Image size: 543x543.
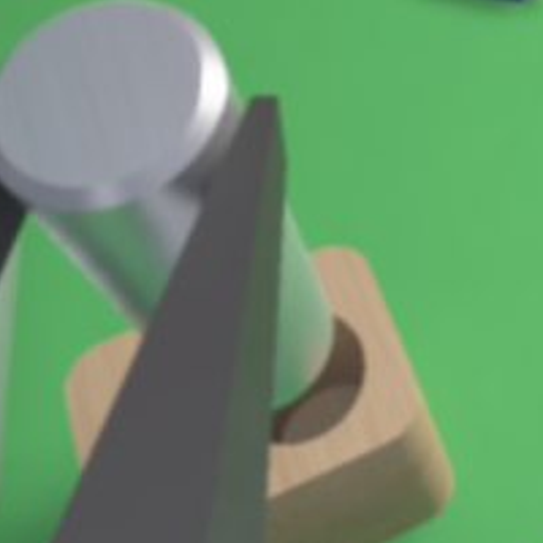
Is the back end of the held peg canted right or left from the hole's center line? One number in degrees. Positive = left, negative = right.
-4
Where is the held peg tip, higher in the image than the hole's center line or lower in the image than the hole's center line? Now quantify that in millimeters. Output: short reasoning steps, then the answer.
Lower end at (256, 338), hole at (296, 374)
Gap along the axis ≈ 30.5 mm
Pushed straight in, it lands at (295, 397)
Its miss has a component of 23.5 px down in the image
Scale that way ≈ 4.78 px/mm
Offset = 23.5 / 4.78 = 4.9 mm
Answer: Lower, 4.9 mm
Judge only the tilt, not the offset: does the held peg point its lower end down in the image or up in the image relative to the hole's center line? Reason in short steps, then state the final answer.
Lower end at (256, 338)
50 mm back along its center line: (191, 236)
If it were straight, that would be at (172, 206)
The difference has a component of 30.2 px down in the image
At about 6.01 px/mm, that's 30.2 / 6.01 = 5.0 mm
Its back end leans asin(5.0 / 50) = 6° that way, so its lower end points up in the image
Answer: Up
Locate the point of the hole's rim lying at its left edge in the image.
(228, 376)
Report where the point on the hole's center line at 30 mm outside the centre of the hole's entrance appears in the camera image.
(259, 314)
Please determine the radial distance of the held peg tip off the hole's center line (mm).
4.9 mm
